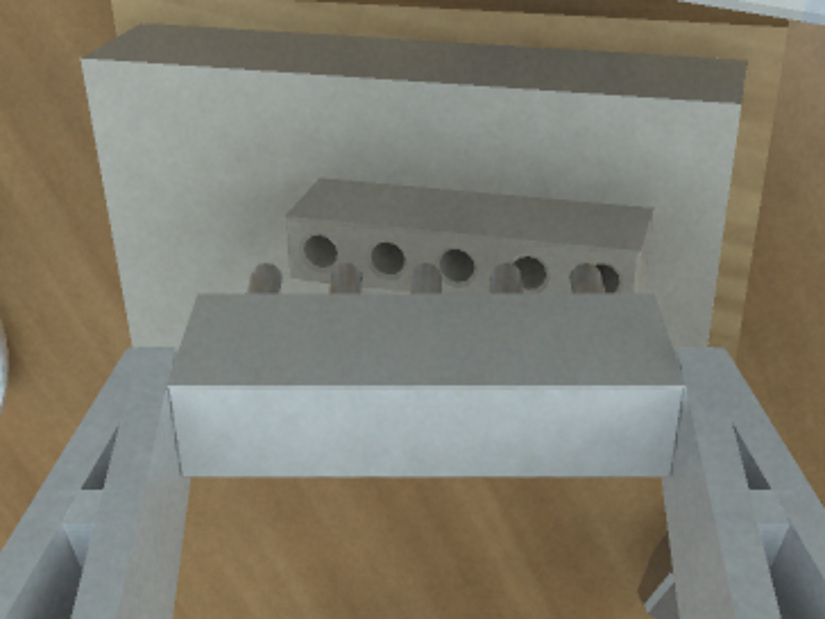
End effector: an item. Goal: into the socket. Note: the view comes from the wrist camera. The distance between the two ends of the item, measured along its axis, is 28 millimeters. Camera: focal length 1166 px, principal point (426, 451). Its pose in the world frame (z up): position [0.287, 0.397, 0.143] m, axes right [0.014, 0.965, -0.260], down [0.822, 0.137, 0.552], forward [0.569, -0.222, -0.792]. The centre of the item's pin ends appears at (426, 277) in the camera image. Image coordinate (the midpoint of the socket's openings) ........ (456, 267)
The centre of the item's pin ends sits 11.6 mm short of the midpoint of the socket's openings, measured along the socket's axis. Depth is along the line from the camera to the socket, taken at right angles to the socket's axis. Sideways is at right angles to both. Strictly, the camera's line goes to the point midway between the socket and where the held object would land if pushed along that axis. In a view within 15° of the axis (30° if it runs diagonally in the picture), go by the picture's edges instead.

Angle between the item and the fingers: 17°
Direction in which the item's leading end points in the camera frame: [0.00, -0.57, 0.82]
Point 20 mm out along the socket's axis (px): (406, 355)
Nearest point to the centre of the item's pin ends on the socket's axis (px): (428, 316)
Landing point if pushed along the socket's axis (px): (454, 230)

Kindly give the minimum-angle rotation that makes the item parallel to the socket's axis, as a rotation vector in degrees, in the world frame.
[15, 0, 0]

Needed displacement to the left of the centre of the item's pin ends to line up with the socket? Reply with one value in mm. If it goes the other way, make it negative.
-2.2

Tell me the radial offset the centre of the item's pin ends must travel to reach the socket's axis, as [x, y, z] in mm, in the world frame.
[4.4, 0.2, 0.0]

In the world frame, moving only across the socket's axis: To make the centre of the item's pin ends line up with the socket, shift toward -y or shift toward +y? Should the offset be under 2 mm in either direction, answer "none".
none

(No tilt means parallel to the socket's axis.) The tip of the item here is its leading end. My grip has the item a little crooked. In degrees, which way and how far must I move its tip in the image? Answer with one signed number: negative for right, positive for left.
-14°

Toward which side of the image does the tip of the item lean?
Left

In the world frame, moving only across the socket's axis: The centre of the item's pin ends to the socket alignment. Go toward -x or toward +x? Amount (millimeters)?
4.4 mm +x

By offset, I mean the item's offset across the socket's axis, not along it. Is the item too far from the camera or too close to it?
Too close to the camera, by 3.8 mm.

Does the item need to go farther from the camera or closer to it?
Farther from the camera, by 3.8 mm.
